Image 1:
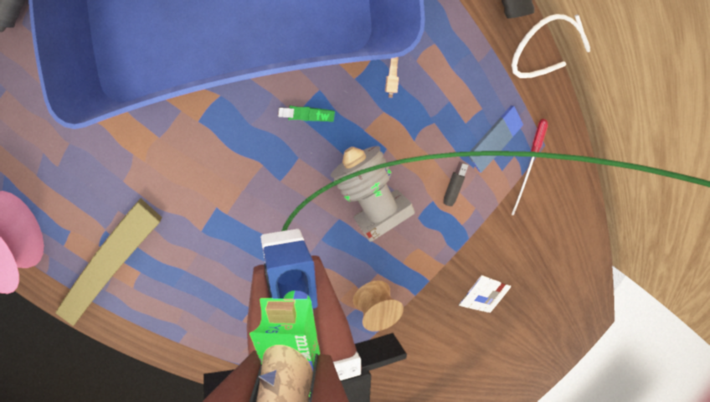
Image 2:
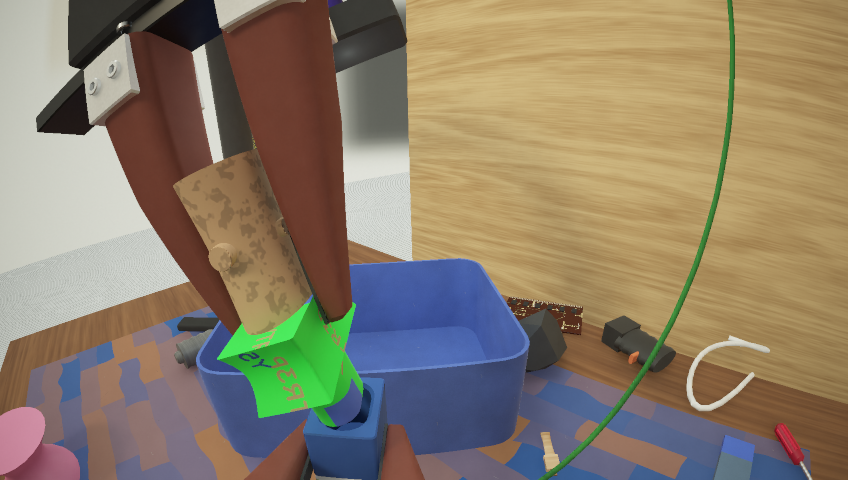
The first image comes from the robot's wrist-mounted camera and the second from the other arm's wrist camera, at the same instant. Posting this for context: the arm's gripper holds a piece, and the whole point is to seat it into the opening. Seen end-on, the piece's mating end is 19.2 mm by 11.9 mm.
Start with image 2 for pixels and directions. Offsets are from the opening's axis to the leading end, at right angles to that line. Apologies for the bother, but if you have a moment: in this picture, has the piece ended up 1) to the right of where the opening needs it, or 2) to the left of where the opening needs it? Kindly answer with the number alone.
2
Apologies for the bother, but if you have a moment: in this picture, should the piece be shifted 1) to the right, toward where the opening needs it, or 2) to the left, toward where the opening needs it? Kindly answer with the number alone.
1
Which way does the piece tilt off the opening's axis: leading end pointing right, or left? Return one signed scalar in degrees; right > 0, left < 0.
+20
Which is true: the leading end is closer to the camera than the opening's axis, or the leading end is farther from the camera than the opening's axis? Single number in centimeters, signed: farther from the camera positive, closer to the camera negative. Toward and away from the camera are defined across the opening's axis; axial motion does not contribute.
-0.5
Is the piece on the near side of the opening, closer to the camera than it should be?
Yes
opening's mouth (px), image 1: (294, 290)
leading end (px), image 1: (298, 305)
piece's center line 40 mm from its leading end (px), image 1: (285, 384)
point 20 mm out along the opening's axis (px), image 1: (304, 321)
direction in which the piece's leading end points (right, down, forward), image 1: [-0.01, -0.45, 0.89]
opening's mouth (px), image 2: (346, 403)
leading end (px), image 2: (343, 402)
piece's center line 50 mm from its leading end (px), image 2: (251, 236)
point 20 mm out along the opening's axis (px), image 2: (338, 346)
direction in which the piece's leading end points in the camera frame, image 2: [0.33, 0.89, 0.31]
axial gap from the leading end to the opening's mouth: 0.5 cm
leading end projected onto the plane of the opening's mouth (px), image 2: (345, 415)
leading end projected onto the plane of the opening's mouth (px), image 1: (296, 298)
